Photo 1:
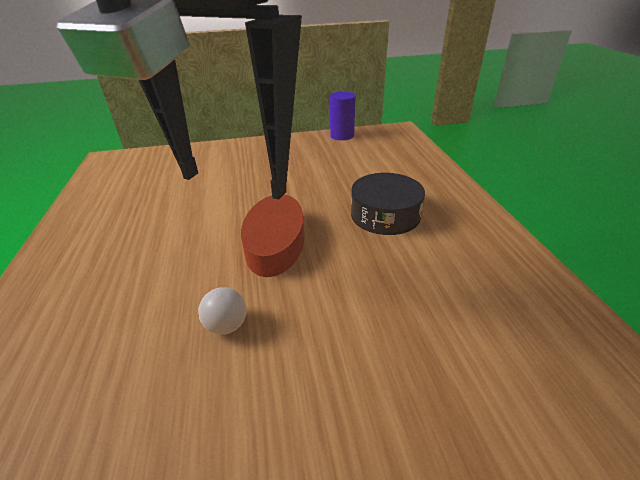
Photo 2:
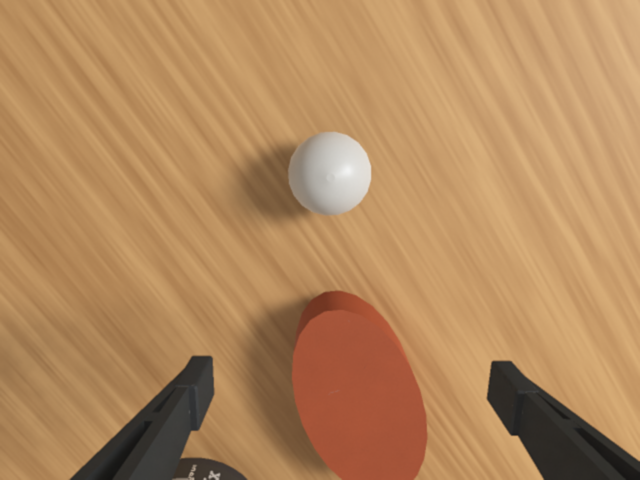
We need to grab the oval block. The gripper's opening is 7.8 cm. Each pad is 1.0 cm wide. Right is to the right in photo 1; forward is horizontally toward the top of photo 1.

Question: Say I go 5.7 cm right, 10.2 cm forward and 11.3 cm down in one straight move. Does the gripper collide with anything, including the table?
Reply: Yes.
